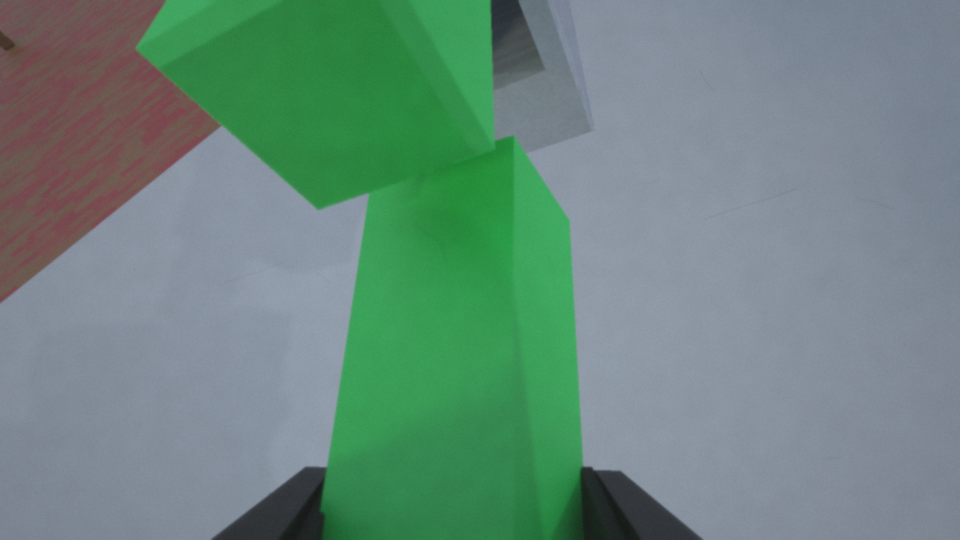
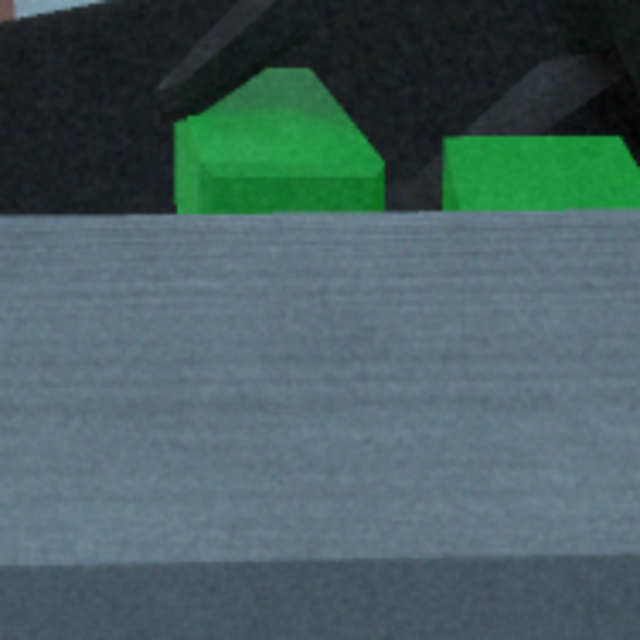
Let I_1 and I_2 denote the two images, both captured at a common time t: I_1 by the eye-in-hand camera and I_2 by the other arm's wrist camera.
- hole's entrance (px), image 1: (469, 44)
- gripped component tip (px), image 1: (476, 192)
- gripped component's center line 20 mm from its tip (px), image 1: (469, 354)
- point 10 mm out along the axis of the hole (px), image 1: (468, 86)
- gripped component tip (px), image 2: (292, 256)
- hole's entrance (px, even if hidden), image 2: (312, 365)
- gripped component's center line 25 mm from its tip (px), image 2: (271, 204)
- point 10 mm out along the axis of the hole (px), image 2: (313, 322)
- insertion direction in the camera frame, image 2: [0.04, 0.33, -0.94]
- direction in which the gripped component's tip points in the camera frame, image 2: [0.15, 0.24, -0.96]
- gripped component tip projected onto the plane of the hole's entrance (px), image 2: (286, 363)
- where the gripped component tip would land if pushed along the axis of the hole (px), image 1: (476, 55)
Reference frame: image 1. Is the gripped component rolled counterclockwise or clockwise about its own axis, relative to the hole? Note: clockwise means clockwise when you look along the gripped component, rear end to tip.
counterclockwise
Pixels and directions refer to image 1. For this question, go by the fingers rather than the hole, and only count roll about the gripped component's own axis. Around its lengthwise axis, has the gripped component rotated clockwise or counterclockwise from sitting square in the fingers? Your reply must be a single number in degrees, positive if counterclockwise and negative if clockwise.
29
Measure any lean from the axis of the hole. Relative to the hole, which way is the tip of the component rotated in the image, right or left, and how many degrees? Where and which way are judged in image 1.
Right, 2 degrees
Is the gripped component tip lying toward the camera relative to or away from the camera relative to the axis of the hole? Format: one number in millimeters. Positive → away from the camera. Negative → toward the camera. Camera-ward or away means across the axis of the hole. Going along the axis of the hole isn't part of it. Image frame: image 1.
1.8
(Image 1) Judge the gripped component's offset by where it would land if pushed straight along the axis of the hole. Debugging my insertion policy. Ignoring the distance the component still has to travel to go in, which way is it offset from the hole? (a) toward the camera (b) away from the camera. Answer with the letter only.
b
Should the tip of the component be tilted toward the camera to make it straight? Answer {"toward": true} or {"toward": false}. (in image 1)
{"toward": false}
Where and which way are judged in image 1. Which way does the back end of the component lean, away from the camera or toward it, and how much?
Away from the camera, 8 degrees.
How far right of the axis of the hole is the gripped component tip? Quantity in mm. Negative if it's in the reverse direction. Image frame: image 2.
-2.1
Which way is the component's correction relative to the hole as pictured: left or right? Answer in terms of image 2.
Right
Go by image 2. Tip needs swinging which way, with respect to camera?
Away from the camera.
